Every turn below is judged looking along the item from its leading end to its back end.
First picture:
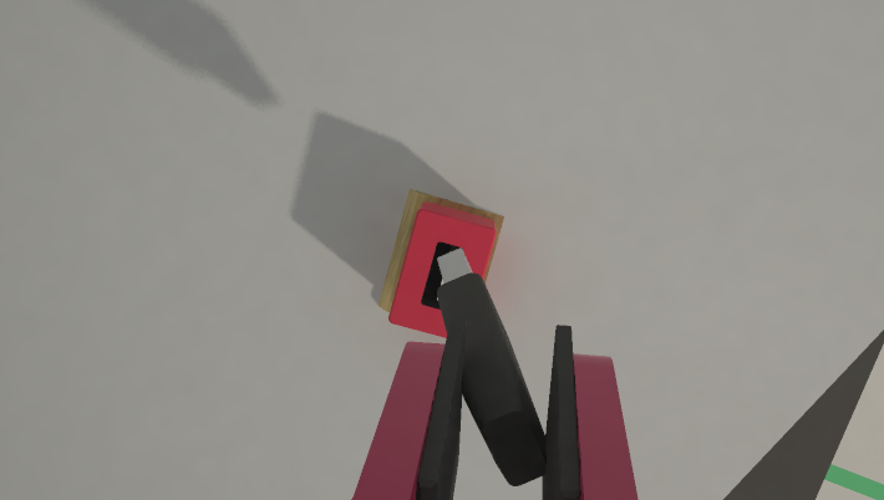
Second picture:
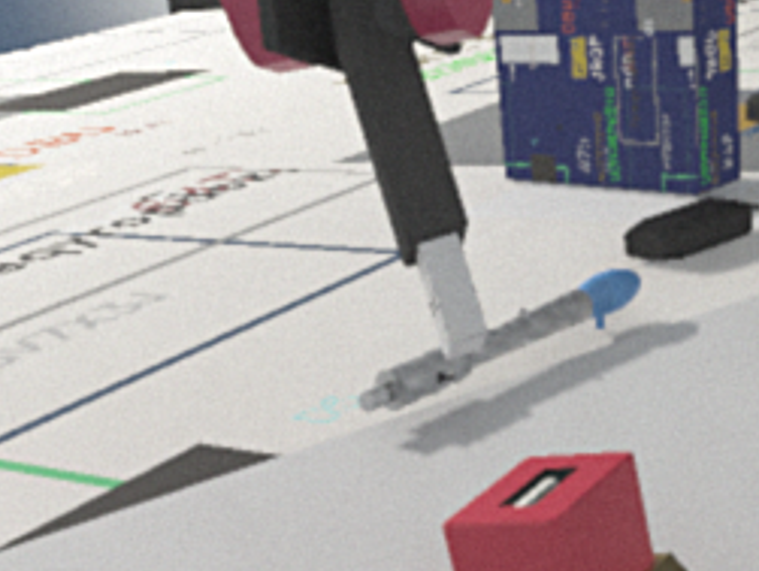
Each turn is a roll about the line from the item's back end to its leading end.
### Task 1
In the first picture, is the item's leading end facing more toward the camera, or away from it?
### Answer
away
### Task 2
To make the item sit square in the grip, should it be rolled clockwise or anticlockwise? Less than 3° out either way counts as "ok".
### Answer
anticlockwise
